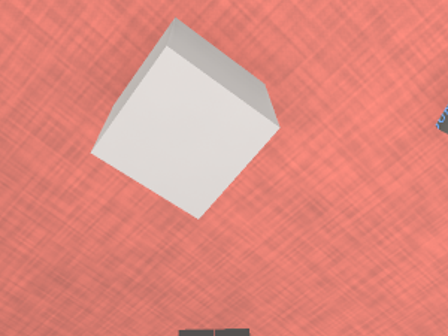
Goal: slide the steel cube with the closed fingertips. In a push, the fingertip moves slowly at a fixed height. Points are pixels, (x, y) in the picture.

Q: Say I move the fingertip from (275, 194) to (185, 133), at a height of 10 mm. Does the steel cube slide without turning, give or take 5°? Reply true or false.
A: false
